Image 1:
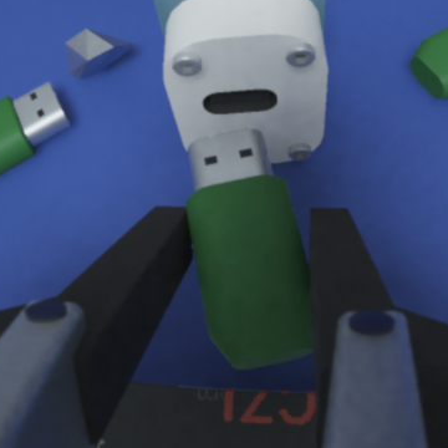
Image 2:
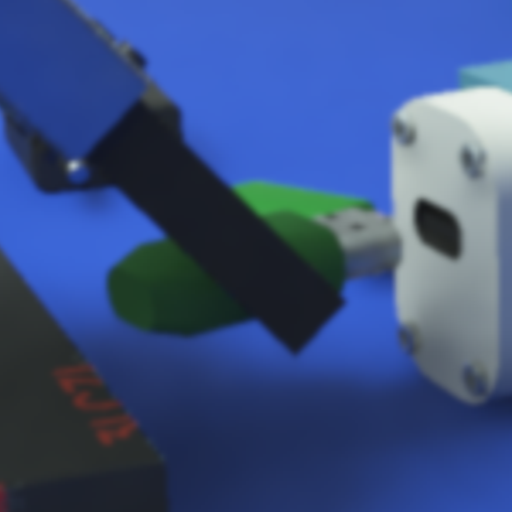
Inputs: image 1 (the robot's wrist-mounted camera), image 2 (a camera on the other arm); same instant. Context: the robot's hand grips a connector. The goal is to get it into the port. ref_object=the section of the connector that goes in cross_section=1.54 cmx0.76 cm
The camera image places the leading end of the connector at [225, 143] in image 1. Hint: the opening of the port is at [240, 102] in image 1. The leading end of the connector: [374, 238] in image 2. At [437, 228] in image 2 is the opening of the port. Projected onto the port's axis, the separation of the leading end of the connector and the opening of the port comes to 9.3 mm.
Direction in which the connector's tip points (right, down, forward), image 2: [0.85, -0.19, 0.50]
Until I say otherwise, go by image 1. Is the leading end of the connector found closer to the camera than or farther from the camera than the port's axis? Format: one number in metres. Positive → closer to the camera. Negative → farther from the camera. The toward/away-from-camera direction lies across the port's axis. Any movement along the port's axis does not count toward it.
-0.001
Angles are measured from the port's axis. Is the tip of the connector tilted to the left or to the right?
The tip is tilted to the left.
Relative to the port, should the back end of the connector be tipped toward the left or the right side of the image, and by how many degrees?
Toward the left side, 8 degrees
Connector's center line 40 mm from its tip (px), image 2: [153, 292]
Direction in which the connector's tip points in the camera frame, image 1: [-0.23, -0.85, 0.48]
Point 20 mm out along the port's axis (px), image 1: [244, 187]
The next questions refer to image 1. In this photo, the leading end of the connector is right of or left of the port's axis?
Left
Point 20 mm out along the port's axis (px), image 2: [322, 250]
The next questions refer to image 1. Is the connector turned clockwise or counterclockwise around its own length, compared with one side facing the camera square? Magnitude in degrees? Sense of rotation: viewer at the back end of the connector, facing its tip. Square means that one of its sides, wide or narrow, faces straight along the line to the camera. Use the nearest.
0°
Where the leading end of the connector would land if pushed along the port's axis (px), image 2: [427, 228]
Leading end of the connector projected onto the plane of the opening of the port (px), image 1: [224, 105]
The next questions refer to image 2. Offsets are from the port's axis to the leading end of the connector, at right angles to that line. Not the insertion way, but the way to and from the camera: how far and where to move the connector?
3 mm closer to the camera
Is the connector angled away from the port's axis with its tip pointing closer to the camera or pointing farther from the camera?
Farther
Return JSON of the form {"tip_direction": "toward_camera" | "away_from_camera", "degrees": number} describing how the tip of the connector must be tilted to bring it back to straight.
{"tip_direction": "toward_camera", "degrees": 8}
